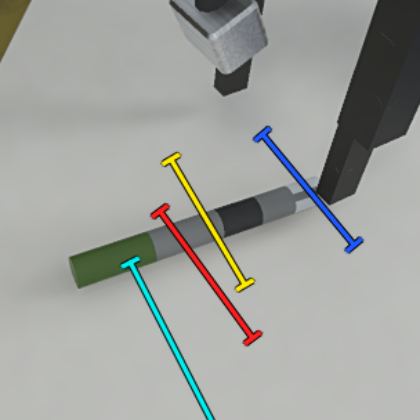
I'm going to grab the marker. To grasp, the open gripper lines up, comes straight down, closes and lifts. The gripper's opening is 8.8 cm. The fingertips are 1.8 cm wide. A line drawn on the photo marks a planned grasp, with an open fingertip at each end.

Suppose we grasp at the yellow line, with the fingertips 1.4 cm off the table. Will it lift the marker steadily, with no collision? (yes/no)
no
